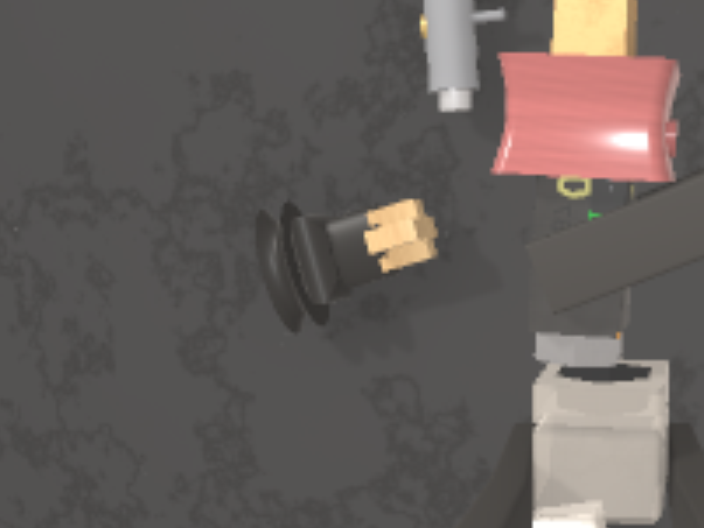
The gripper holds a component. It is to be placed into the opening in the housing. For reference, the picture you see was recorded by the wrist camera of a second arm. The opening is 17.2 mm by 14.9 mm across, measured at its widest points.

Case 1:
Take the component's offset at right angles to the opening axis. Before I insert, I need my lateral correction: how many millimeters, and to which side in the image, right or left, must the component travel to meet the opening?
4.3 mm, right
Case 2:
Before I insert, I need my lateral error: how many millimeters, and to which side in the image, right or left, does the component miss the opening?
4.3 mm, left
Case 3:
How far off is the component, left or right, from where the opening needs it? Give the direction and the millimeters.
4.3 mm left
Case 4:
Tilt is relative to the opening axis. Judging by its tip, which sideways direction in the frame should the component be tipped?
Right
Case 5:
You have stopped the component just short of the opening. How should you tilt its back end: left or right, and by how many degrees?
Left, 2°
